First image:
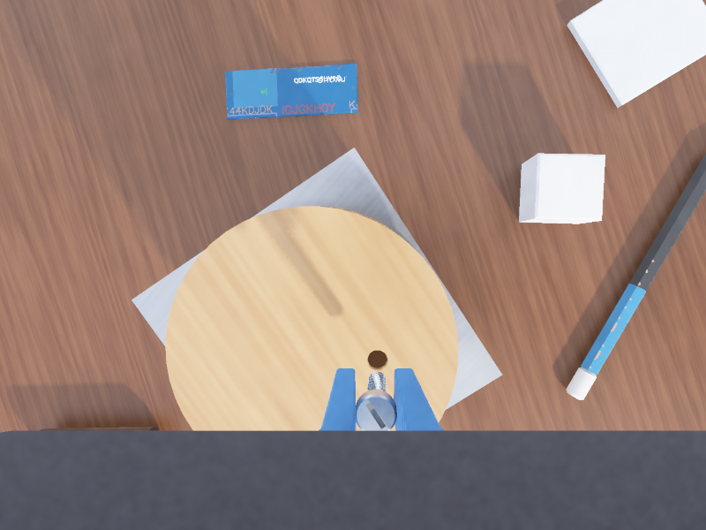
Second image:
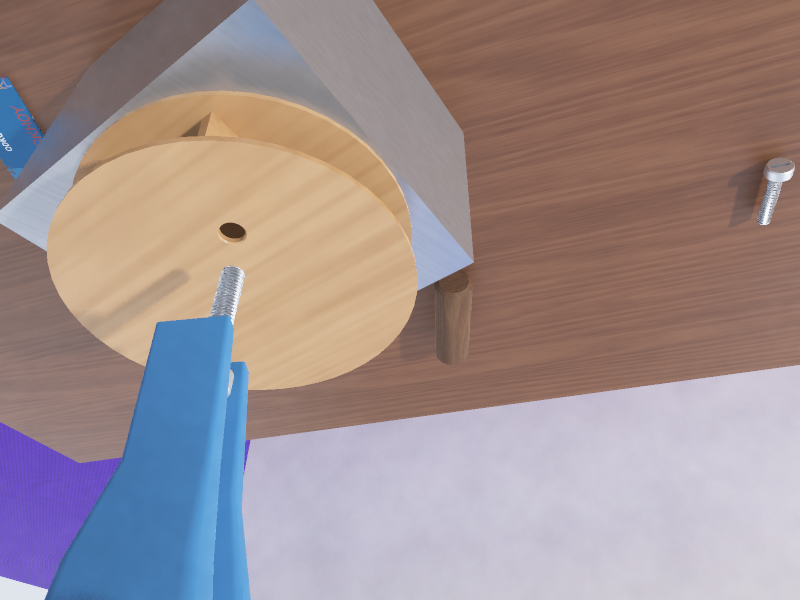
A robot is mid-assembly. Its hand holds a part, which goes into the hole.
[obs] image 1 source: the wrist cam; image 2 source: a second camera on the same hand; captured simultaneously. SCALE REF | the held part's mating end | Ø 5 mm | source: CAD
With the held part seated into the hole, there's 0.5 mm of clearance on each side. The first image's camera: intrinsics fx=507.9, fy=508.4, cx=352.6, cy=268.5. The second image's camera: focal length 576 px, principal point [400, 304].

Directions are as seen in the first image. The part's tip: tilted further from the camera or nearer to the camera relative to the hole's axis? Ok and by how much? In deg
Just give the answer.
Further, 4 deg
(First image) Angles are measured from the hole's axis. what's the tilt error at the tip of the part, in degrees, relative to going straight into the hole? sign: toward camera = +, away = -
-4°
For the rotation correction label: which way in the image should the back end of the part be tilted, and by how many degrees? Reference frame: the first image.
Right, 2°
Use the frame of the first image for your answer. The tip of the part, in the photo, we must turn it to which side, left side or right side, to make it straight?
left
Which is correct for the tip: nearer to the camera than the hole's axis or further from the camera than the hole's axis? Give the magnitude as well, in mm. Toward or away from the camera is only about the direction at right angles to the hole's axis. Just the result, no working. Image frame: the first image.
Further, 1.7 mm
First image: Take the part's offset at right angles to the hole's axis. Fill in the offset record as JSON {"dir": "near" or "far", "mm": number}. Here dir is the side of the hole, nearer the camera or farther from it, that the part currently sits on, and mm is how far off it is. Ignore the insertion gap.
{"dir": "far", "mm": 1.7}
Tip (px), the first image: [377, 379]
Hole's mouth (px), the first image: [377, 360]
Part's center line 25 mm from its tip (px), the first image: [376, 409]
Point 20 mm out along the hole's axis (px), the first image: [379, 383]
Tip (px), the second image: [233, 272]
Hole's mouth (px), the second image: [232, 233]
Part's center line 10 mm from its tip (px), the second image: [224, 308]
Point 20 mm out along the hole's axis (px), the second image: [220, 298]
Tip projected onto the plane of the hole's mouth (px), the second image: [240, 234]
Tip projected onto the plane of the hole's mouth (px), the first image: [376, 365]
